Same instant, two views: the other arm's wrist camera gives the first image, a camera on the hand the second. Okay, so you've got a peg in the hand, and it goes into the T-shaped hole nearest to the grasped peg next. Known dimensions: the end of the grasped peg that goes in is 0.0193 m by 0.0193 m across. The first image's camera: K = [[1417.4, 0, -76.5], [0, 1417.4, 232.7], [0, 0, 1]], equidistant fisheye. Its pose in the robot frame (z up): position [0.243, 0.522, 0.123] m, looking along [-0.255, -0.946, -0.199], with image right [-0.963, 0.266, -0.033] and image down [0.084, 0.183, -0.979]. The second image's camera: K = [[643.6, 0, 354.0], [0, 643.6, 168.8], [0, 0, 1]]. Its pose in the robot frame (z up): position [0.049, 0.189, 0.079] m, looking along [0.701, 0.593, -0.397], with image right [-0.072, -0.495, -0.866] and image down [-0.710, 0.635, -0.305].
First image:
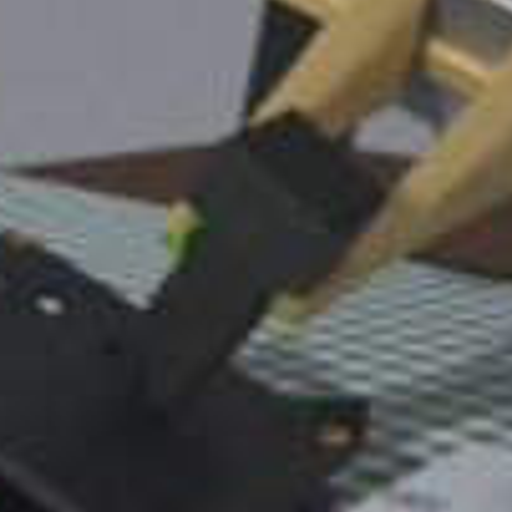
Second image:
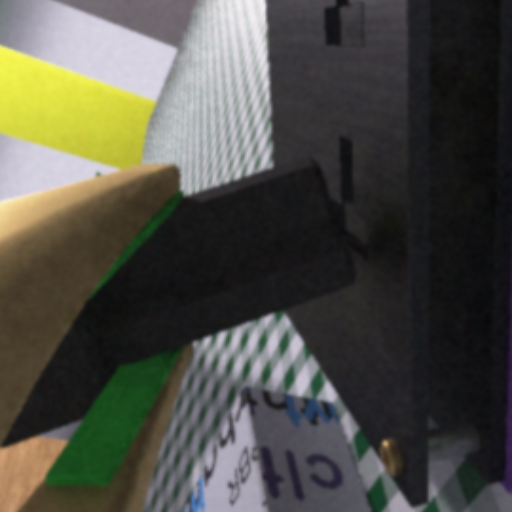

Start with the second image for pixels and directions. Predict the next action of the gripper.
Swing the peg's back end 12.1° up in the image and 13.5° closer to the camera, pivoting on its tip. Shift the peg 3 mm up in the image and 3 mm farther from the camera. Then slide it straight in.
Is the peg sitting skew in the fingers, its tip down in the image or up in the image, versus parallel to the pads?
Up
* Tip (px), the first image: (165, 356)
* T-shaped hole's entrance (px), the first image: (144, 370)
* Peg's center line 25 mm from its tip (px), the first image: (224, 280)
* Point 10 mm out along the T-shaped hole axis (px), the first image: (161, 331)
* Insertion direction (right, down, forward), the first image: [-0.28, 0.86, 0.42]
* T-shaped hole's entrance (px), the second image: (346, 192)
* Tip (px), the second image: (333, 210)
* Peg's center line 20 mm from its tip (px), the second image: (219, 248)
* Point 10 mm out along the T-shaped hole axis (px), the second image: (291, 198)
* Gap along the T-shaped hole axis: 4 mm
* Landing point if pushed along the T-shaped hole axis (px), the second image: (354, 207)
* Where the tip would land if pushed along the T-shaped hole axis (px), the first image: (159, 370)
